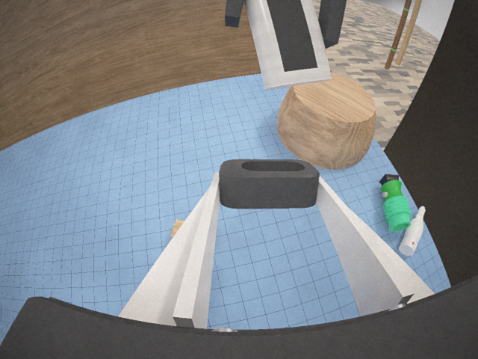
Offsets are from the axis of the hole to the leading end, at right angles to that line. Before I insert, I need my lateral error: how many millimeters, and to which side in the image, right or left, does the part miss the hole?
9.9 mm, right

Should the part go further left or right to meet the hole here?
left

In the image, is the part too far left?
No

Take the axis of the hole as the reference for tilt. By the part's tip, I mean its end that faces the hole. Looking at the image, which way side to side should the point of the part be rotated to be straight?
Left

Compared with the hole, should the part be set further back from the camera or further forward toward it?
Further back

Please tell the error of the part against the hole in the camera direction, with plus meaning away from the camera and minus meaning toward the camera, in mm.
-14.4 mm
